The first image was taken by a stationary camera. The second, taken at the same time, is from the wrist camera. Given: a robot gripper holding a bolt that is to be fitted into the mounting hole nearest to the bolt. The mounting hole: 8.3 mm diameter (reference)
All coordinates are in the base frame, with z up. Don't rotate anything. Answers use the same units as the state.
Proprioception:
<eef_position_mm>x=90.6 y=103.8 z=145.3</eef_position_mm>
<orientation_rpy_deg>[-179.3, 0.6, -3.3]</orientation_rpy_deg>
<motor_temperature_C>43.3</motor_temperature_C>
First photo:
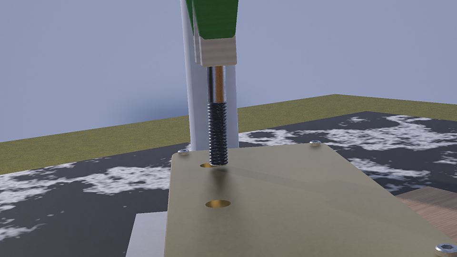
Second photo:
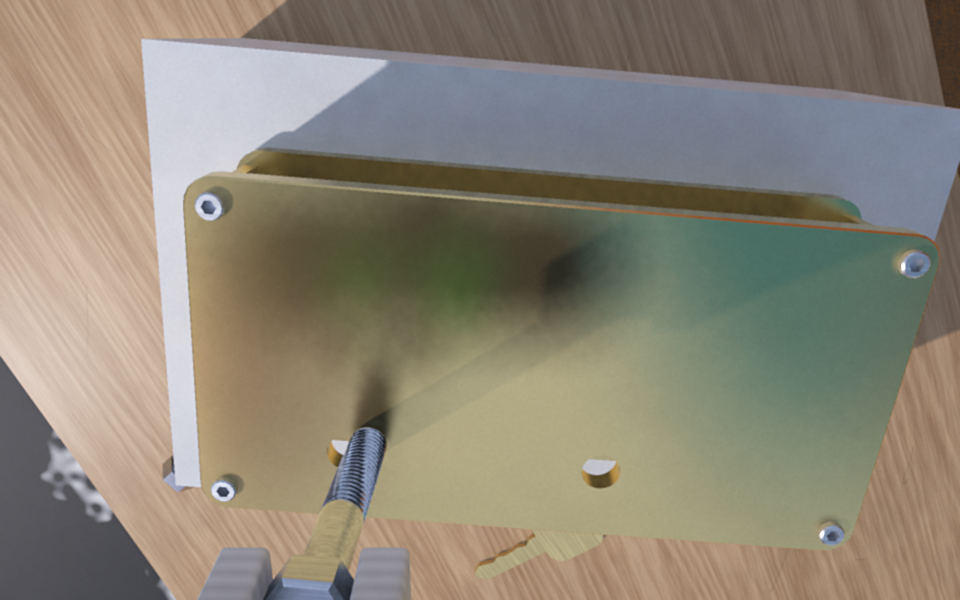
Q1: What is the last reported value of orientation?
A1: [-179.3, 0.6, -3.3]
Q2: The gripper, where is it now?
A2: x=90.6 y=103.8 z=145.3
